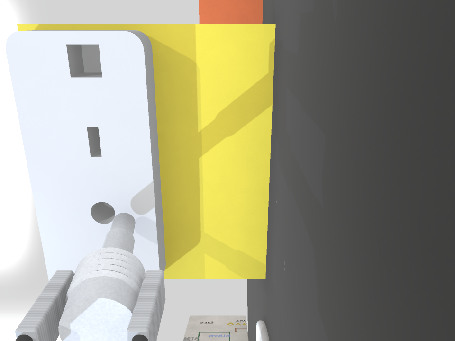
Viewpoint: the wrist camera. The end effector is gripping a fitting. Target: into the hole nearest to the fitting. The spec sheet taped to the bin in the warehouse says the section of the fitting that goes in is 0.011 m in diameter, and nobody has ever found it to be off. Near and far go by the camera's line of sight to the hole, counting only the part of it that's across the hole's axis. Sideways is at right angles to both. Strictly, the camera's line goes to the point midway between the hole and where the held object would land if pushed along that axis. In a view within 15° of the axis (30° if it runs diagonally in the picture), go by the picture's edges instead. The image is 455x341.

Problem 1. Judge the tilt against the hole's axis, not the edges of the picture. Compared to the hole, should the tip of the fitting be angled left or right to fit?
Right.
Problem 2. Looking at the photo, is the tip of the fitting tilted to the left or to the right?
To the left.
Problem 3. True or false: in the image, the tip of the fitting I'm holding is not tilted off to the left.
False
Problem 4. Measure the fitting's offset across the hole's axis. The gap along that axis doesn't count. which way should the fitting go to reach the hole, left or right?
left
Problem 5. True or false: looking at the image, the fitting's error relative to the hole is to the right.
True
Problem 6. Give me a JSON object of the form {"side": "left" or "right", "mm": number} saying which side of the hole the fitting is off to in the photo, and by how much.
{"side": "right", "mm": 11.4}
